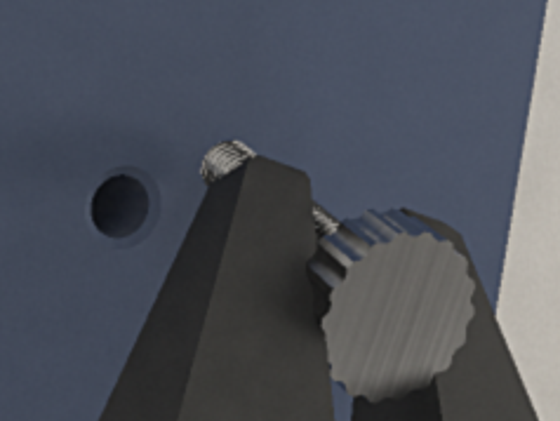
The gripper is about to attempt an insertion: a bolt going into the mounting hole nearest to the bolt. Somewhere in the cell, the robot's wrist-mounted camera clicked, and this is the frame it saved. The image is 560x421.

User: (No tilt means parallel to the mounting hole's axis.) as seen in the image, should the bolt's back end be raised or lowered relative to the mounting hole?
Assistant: it should be raised.

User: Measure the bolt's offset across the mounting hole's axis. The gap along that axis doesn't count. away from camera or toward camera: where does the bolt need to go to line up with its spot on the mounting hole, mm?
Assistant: toward camera, 8.6 mm

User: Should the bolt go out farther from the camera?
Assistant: No

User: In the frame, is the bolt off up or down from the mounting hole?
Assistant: up

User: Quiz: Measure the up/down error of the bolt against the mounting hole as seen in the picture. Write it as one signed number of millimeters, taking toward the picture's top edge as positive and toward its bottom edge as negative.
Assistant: +6.6 mm
